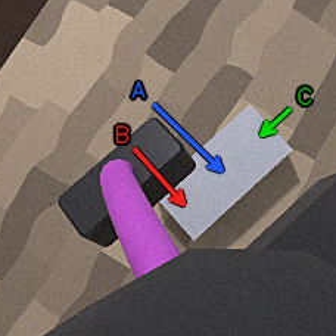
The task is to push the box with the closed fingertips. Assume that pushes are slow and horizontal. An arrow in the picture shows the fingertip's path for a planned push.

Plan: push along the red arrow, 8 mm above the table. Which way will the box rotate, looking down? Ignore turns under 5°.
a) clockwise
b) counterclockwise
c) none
b
